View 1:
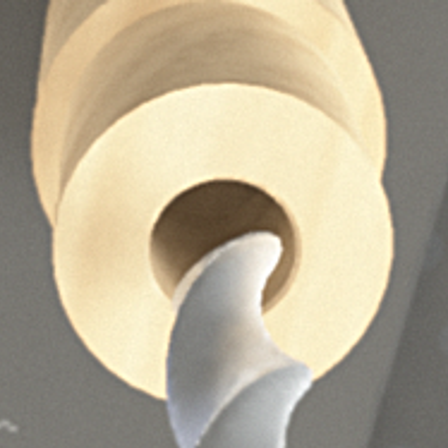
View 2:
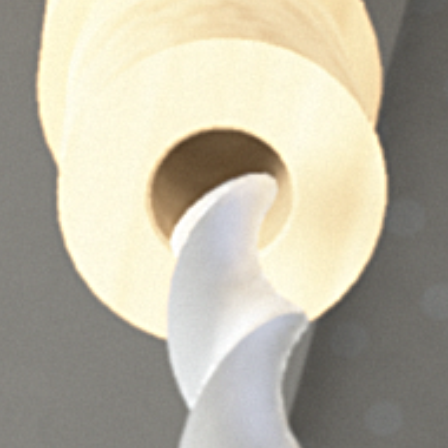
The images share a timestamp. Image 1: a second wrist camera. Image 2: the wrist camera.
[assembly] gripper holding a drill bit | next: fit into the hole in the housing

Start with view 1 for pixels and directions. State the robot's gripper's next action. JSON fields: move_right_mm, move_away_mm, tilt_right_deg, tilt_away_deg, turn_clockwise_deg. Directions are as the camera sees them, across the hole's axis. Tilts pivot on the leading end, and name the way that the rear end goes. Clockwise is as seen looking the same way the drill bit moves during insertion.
{"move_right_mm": 0.0, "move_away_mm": -0.2, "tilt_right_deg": 0, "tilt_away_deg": 0, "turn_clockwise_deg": 0}
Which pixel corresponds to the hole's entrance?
(222, 252)
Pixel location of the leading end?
(225, 276)
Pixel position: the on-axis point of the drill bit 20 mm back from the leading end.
(243, 422)
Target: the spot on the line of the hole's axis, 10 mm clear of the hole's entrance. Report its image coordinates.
(231, 315)
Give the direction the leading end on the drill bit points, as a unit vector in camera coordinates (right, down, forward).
[0.00, -0.48, 0.88]
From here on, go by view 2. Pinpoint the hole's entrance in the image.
(221, 198)
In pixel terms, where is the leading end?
(223, 216)
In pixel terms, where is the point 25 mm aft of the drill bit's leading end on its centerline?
(248, 413)
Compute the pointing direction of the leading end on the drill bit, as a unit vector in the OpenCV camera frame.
[0.00, -0.47, 0.88]
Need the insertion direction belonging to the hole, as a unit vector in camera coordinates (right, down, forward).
[0.00, -0.47, 0.88]
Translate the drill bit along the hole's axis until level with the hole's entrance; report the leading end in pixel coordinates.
(221, 194)
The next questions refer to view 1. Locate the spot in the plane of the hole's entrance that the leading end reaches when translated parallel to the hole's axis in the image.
(222, 256)
